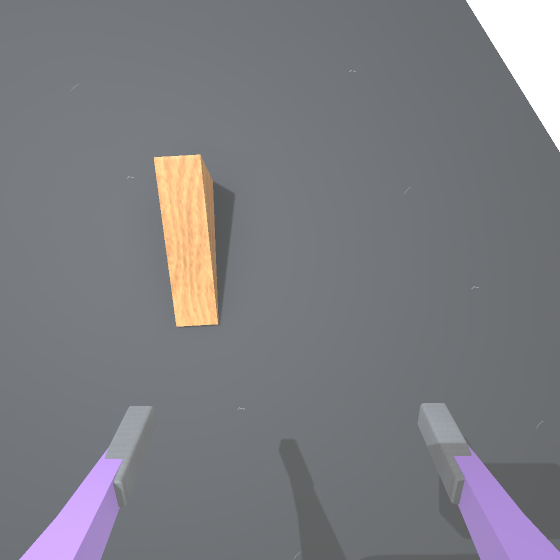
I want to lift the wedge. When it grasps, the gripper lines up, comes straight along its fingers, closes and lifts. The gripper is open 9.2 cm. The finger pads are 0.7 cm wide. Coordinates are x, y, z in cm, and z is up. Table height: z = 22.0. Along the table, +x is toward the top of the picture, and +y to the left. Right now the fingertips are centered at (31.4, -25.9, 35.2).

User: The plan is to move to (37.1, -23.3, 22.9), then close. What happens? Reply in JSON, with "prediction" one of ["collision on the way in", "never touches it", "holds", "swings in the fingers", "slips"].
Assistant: {"prediction": "collision on the way in"}

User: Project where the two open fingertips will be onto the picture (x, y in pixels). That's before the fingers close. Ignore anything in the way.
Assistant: (178, 289) and (315, 287)
